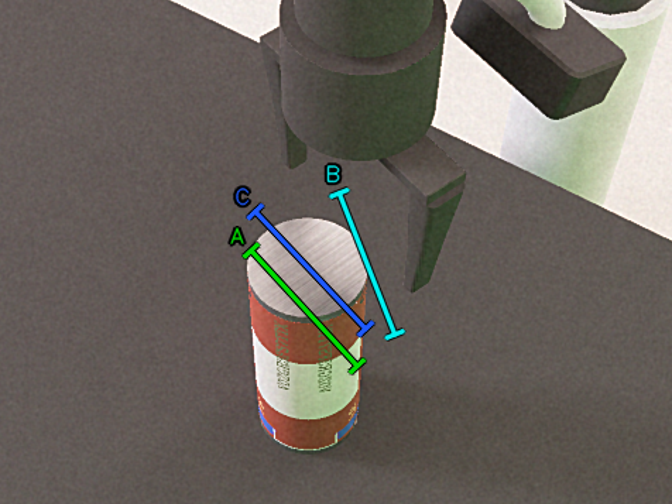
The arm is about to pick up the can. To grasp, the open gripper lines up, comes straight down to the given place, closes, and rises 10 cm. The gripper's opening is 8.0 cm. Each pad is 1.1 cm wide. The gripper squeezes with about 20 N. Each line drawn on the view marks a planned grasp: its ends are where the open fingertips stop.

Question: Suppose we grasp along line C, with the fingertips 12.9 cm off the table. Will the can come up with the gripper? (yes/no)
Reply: yes
